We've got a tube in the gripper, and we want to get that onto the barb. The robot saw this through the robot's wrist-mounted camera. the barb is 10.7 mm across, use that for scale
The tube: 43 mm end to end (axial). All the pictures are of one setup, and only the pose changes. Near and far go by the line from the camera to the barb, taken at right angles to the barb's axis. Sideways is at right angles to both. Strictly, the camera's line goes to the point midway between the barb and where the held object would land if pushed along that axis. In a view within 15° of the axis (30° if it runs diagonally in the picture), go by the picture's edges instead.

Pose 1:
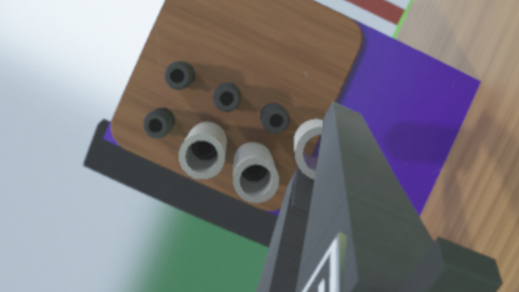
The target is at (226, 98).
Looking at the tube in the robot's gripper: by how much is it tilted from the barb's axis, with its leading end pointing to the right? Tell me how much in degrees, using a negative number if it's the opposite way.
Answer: 5
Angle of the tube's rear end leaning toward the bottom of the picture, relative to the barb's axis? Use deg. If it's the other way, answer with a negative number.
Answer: -2

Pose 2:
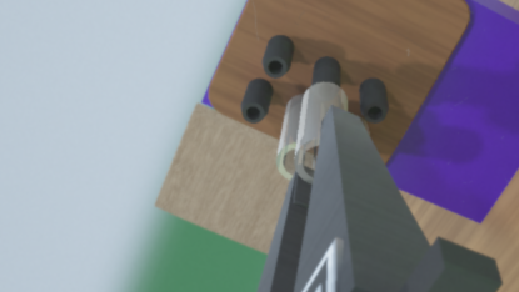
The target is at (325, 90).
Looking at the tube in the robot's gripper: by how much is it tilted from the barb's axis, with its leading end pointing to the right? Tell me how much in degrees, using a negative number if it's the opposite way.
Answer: 0
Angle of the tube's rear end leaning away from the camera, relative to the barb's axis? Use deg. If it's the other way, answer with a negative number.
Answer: 0

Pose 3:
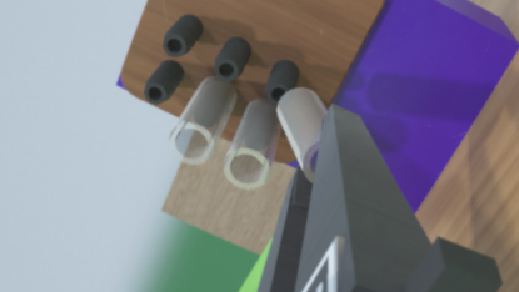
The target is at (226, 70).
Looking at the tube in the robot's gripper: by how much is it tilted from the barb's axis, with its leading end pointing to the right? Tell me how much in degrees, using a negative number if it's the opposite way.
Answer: -15
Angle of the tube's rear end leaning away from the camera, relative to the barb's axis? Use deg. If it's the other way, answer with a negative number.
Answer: -7

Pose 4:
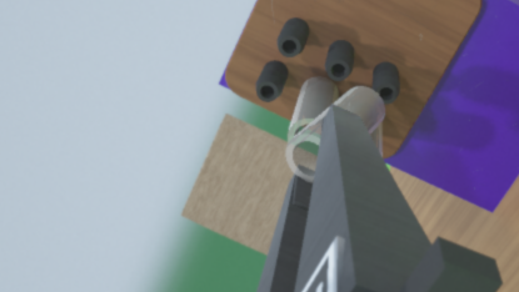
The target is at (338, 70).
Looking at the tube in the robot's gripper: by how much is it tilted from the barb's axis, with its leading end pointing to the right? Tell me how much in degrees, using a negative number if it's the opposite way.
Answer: 20

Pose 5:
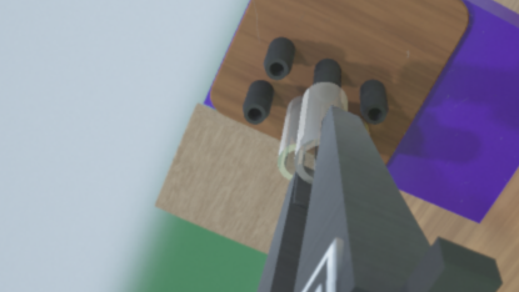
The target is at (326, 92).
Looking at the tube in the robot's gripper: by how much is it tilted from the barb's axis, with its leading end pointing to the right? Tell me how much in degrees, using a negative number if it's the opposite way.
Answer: 0
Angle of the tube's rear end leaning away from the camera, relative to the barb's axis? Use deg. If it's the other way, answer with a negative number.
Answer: 0

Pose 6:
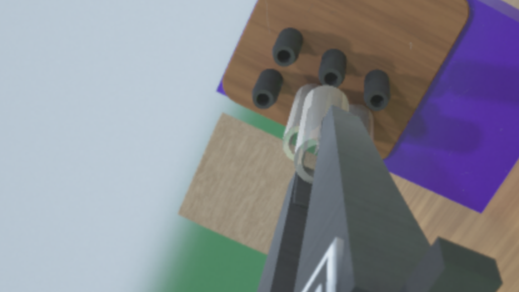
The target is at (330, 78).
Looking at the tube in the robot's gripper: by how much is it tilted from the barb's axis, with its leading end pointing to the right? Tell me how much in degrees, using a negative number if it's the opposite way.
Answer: -1
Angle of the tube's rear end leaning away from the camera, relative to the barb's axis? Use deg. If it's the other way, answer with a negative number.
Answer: -1

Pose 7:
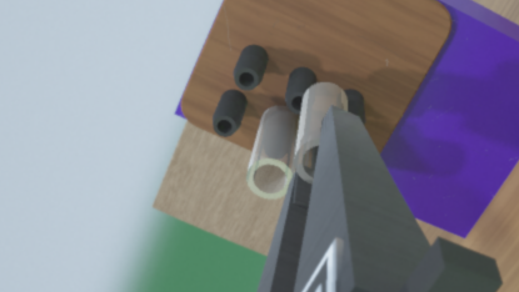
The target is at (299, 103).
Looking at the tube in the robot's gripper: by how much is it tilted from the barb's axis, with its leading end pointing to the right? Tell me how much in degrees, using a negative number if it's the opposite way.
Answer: 0
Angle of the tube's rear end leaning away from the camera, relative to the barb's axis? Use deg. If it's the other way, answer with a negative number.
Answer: 0
